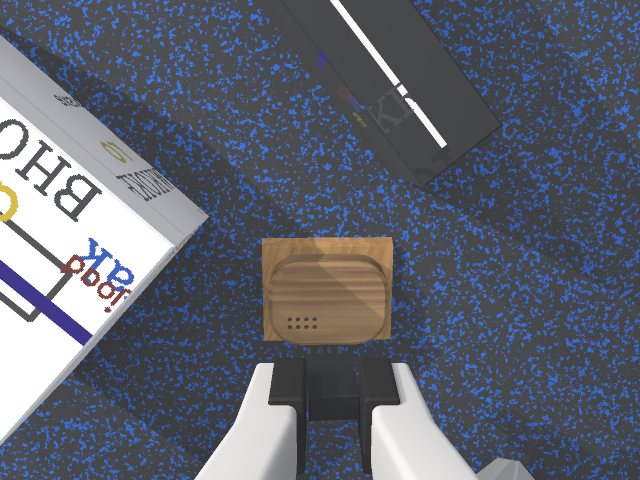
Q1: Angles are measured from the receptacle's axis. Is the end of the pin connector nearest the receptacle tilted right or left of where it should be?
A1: left

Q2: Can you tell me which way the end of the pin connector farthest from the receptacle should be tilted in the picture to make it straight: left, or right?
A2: Left

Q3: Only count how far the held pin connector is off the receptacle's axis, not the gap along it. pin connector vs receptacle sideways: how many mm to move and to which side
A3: 5.7 mm, left

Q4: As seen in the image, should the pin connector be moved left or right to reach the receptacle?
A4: Left

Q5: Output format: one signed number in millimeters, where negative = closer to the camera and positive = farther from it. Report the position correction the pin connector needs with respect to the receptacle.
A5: 5.5

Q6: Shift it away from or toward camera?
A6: Away

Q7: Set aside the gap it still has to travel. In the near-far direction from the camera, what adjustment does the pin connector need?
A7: Move it farther from the camera.
